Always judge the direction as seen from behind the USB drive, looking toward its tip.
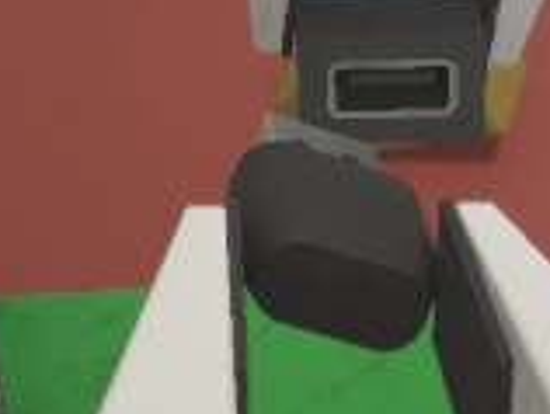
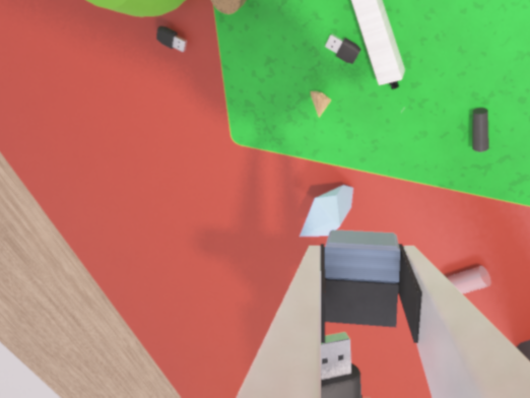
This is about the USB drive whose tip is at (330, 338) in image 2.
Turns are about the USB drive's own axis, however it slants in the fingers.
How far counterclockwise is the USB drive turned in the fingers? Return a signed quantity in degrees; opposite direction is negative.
-20
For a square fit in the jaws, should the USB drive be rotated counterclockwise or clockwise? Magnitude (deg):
Counterclockwise, 20 deg
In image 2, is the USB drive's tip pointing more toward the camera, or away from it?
Toward
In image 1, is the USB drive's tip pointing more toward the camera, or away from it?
Away
